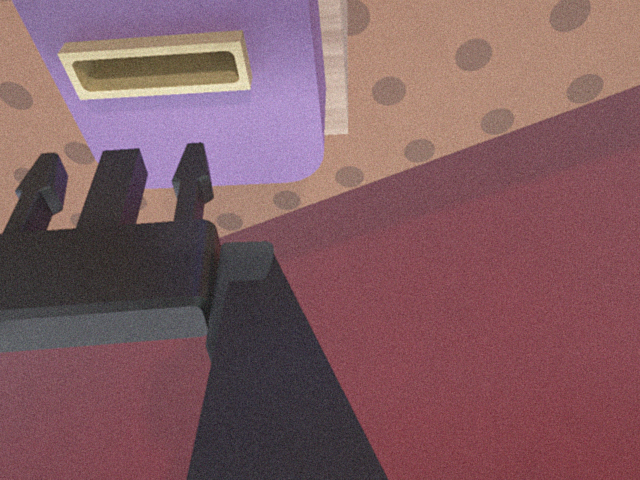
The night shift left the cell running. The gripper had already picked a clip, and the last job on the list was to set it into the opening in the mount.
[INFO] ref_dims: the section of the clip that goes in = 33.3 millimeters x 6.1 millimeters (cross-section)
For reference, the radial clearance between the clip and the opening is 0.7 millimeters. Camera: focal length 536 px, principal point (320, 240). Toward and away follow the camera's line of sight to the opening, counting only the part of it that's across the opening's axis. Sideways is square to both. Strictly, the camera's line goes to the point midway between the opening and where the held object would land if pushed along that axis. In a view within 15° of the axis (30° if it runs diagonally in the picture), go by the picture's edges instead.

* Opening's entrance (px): (156, 72)
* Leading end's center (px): (126, 161)
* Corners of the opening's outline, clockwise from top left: (69, 61), (233, 50), (240, 82), (84, 92)
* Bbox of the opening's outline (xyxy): [69, 50, 240, 92]
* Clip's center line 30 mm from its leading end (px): (90, 284)
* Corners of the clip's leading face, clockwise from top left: (38, 153), (203, 141), (209, 168), (52, 179)
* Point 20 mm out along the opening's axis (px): (131, 131)
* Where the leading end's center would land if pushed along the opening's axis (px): (155, 88)

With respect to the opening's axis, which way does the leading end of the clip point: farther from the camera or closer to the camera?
Farther

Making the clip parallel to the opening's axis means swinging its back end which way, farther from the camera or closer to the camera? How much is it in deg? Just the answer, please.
Farther, 6°

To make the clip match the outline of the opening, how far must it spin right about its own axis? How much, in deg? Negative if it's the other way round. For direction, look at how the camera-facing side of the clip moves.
-3

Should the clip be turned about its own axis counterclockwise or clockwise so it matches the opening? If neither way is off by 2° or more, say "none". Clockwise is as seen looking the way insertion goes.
Counterclockwise

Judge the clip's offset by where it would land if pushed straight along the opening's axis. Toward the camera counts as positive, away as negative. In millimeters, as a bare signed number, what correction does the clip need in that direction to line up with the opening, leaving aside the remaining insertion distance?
3.9
